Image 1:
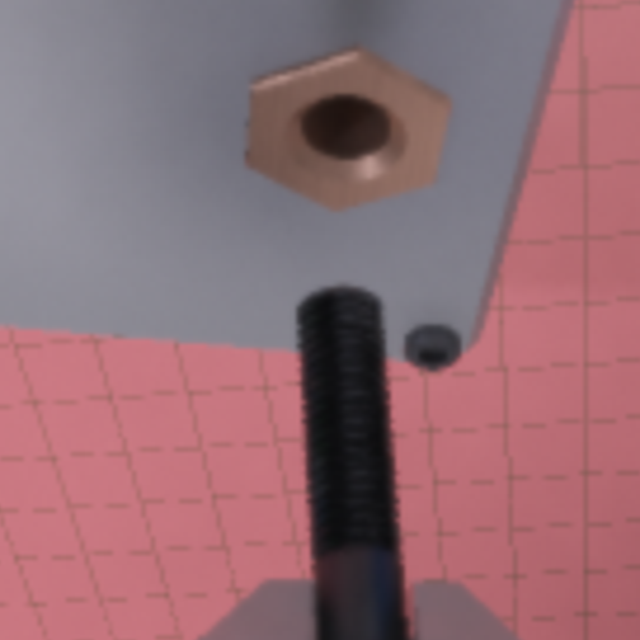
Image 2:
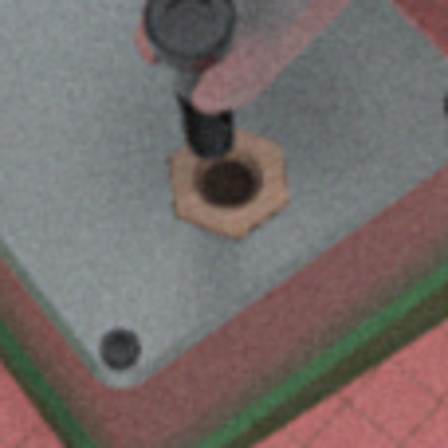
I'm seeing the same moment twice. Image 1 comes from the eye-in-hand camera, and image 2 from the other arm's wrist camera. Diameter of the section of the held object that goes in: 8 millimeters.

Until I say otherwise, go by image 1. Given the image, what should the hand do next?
Swing the held object's back end 5° left and 7° closer to the camera, pivoting on its leading end. Move the held object 3.0 mm closer to the camera. Then push it straight in.
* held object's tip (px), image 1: (339, 307)
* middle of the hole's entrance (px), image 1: (345, 139)
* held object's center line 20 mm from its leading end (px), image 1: (353, 508)
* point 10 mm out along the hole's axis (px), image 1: (342, 220)
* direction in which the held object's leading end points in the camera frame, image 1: [-0.06, -0.91, 0.41]
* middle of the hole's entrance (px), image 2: (228, 178)
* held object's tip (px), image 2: (210, 137)
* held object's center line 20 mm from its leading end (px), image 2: (202, 90)
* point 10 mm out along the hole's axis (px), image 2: (226, 149)
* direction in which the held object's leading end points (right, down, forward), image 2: [0.15, 0.41, 0.90]
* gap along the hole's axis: 17.7 mm
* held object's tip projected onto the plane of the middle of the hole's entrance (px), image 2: (214, 189)
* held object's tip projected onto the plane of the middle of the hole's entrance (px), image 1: (345, 161)
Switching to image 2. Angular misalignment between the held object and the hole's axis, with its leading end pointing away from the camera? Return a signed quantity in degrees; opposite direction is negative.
8
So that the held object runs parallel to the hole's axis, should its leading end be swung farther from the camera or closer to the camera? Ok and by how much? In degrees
8° closer
